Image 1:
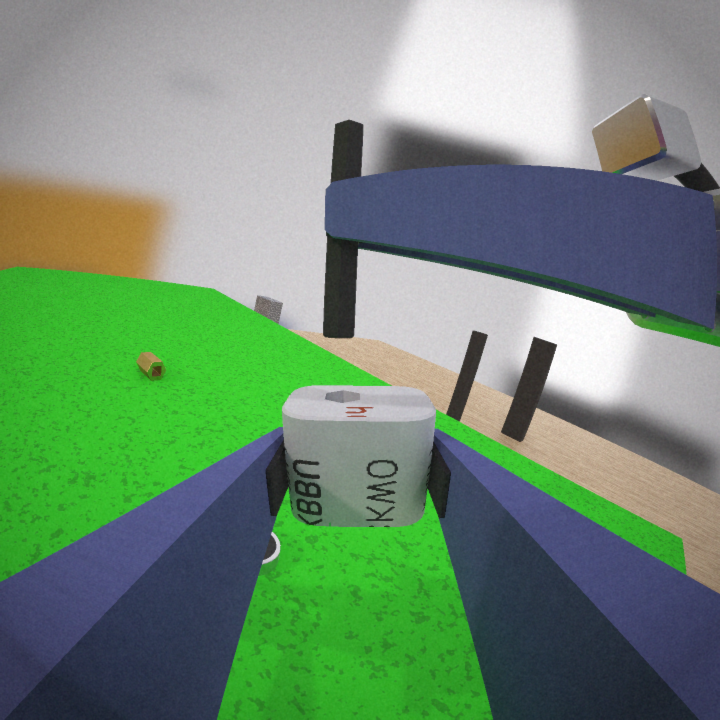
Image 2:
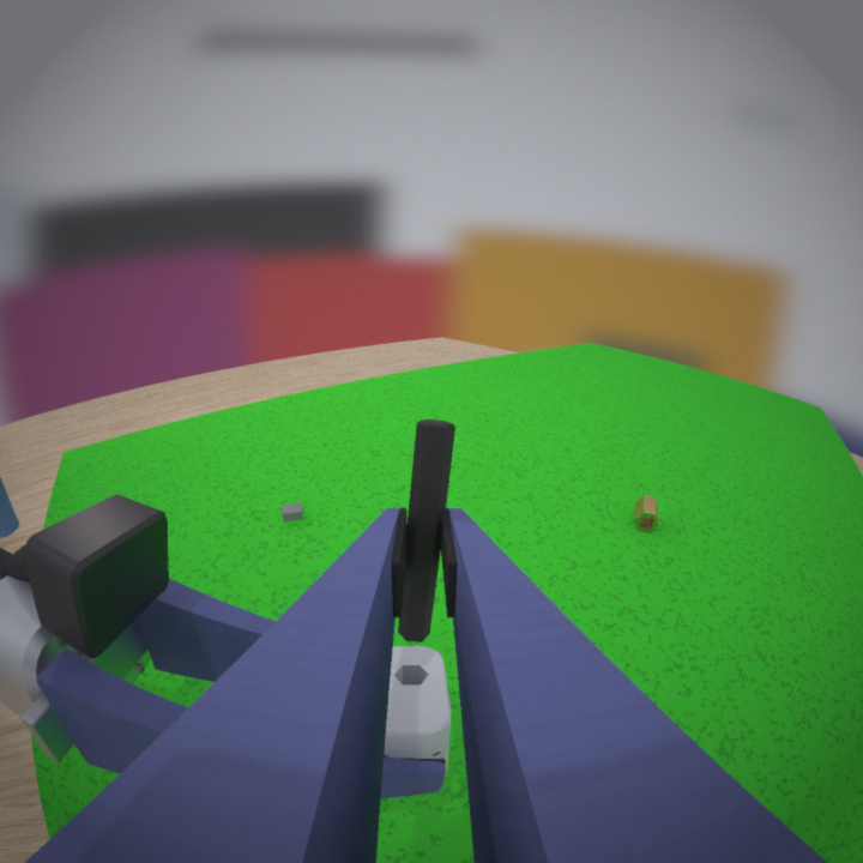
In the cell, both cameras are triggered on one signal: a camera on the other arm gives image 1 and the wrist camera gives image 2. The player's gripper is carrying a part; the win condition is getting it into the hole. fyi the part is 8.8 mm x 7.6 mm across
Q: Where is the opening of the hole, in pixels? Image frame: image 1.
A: (342, 396)

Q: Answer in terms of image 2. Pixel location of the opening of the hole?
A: (411, 674)

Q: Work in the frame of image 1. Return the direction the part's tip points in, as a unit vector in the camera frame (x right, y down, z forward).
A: [-0.04, 0.99, 0.13]

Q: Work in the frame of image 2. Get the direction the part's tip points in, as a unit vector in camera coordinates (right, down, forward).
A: [-0.10, 0.98, 0.17]

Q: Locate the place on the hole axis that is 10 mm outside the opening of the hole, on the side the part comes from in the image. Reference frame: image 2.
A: (410, 650)

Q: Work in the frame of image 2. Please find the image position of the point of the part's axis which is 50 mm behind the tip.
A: (432, 462)

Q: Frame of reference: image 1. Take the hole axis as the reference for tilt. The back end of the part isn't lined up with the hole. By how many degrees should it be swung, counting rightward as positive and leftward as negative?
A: -2°

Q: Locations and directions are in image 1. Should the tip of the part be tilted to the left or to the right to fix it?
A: The tip should be tilted to the right.

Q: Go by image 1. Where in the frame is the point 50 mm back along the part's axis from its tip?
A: (347, 153)

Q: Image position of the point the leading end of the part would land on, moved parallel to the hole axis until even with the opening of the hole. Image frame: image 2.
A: (414, 672)

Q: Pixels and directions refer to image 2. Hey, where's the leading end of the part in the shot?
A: (413, 634)

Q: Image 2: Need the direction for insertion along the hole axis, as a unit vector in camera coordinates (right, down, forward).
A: [-0.01, 0.99, 0.15]

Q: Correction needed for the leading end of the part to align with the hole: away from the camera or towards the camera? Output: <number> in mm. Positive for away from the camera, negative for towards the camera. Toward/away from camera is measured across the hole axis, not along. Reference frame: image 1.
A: -1.0

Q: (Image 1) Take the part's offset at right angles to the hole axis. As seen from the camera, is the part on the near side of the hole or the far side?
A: far

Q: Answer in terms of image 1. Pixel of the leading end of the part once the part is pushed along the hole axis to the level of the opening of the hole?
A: (339, 395)

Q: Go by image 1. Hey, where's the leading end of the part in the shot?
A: (338, 337)

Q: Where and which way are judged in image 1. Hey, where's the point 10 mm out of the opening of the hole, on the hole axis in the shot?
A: (342, 358)

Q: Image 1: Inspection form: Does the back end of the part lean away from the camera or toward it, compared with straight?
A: The back end leans 5° away from the camera.

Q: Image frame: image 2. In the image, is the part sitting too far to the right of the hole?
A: Yes

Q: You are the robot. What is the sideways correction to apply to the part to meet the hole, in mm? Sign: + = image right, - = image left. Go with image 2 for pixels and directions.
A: -0.9 mm
